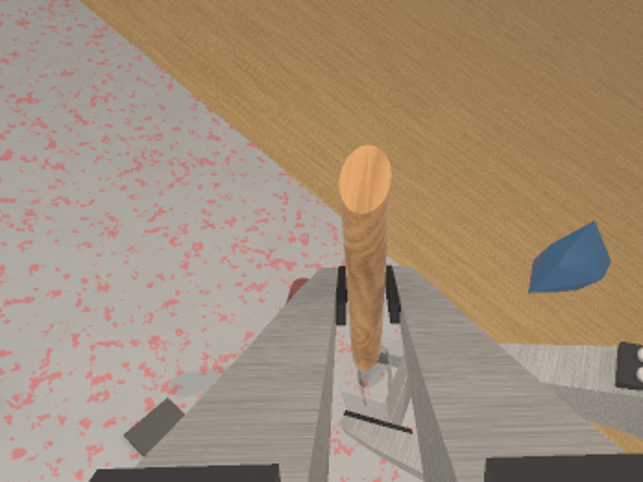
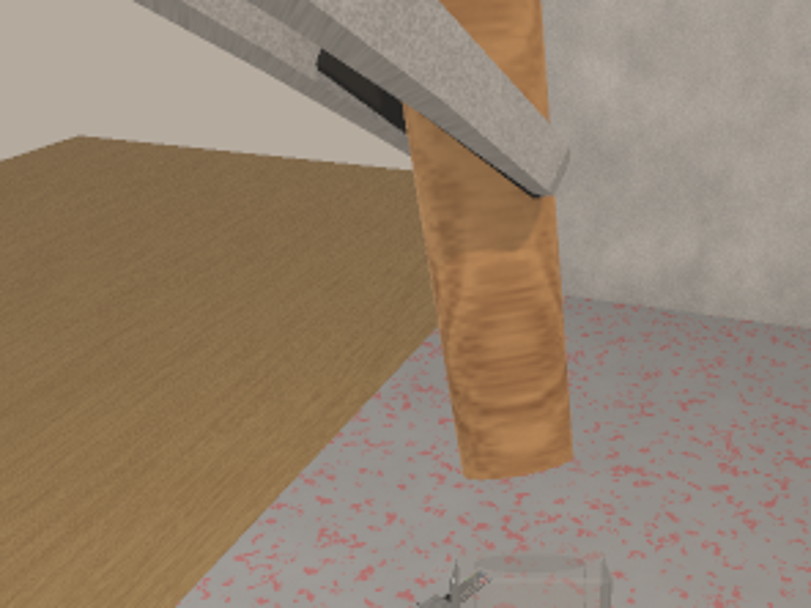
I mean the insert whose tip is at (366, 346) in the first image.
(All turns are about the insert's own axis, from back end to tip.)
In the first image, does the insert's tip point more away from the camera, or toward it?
Away
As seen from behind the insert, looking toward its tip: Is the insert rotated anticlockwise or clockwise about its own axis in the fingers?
Clockwise
